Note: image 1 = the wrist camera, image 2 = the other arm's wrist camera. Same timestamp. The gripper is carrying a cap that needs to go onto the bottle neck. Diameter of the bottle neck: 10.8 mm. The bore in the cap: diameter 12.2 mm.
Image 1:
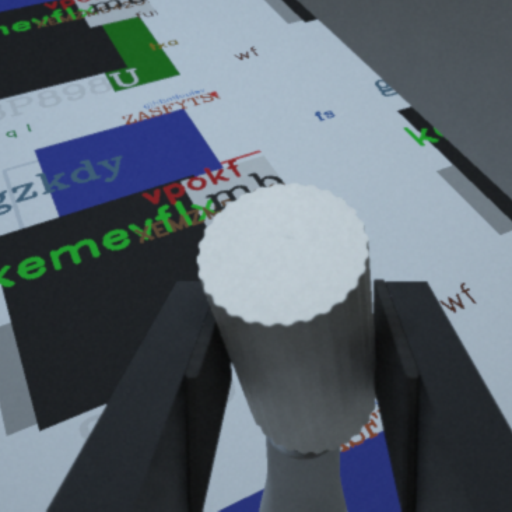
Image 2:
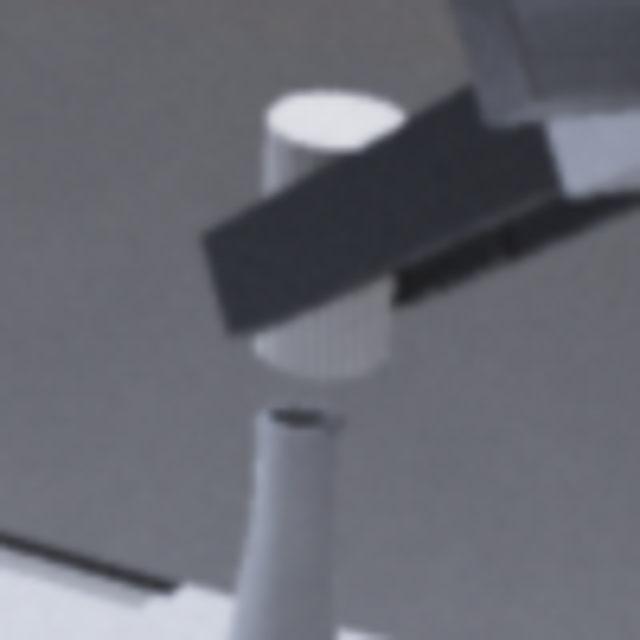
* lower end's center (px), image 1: (312, 388)
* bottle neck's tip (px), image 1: (303, 422)
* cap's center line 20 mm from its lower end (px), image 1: (295, 308)
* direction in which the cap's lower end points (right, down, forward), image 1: [0.11, 0.65, 0.75]
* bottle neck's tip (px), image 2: (302, 417)
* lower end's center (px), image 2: (320, 346)
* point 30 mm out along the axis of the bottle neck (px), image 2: (318, 193)
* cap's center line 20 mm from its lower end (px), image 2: (332, 204)
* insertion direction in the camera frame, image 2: [-0.02, 0.91, 0.42]
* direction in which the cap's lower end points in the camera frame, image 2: [-0.01, 0.82, 0.57]
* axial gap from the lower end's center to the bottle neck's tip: 9.9 mm
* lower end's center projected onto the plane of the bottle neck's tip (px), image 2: (314, 418)
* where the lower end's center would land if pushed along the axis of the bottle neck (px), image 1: (311, 429)

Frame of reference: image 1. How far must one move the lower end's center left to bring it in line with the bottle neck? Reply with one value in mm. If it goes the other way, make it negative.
1.2

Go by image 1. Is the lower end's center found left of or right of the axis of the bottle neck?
right

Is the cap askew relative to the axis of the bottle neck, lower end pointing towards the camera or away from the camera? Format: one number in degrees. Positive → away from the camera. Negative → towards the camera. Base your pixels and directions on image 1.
8.3

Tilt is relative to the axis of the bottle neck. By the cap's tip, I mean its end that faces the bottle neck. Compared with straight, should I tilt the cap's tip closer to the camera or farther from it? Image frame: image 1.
Closer to the camera.

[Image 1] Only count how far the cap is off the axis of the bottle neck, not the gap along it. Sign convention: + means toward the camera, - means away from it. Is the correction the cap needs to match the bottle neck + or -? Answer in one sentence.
The correction is -.

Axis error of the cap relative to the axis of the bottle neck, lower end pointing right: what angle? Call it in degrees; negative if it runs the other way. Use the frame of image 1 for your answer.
5.9
